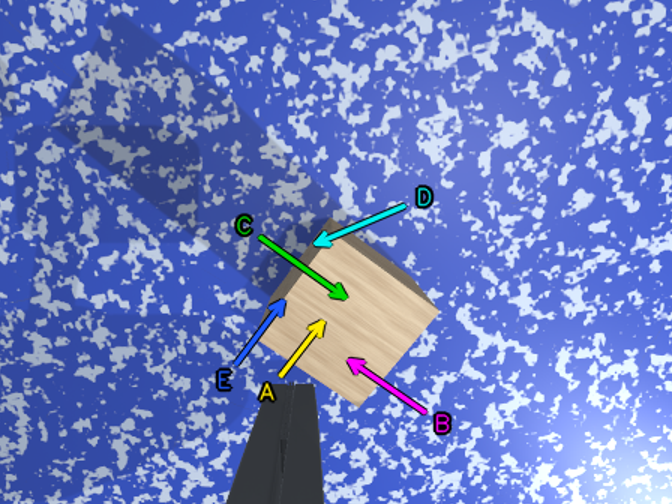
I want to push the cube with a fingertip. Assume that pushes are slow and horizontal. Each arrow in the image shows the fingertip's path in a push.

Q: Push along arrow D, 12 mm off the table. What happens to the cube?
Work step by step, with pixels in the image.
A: The push goes from (403, 206) to (316, 243).
In the image, it goes mostly left.
The center of mass is at (343, 303). Projected to the push's height, it's at (341, 294).
The push's line passes above the center of mass.
Pushing left, above the center of mass, turns it counterclockwise.
Answer: It slides, and turns counterclockwise by about 35° (seen from above).
